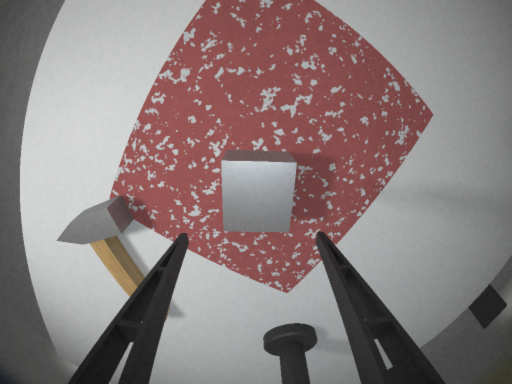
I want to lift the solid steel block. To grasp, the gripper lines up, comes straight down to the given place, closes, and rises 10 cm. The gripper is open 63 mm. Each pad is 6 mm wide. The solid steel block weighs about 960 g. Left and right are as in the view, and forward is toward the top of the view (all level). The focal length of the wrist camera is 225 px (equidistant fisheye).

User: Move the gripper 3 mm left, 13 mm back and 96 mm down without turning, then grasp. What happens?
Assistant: A finger hits the solid steel block on the way in.

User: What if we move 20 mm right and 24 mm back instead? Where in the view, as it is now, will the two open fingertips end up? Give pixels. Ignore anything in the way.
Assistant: (231, 274) and (343, 268)

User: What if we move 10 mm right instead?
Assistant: (208, 238) and (335, 236)
